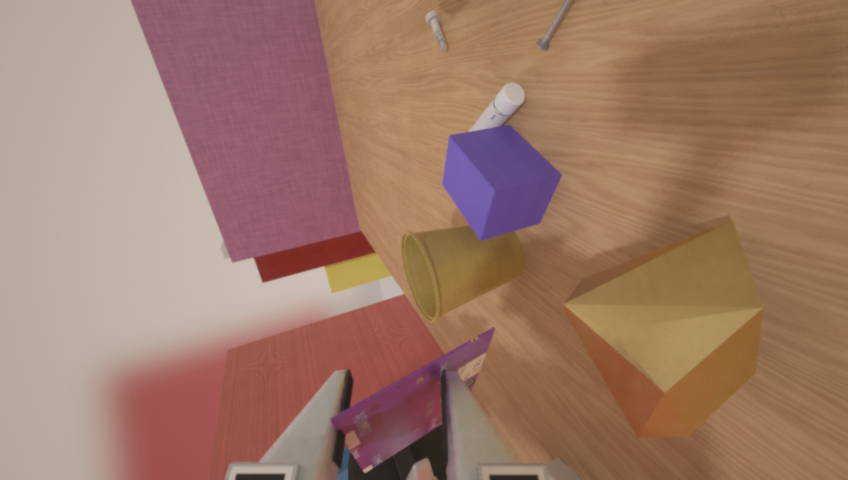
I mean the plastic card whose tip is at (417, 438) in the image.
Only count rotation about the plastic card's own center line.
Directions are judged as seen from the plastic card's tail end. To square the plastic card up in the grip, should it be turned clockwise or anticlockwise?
clockwise

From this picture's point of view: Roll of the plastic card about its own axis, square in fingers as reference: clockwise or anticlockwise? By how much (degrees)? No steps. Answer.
30.0 degrees anticlockwise

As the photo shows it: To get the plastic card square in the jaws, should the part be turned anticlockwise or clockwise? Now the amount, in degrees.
30.0 degrees clockwise

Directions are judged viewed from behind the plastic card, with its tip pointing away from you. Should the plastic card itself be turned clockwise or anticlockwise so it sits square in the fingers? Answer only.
clockwise
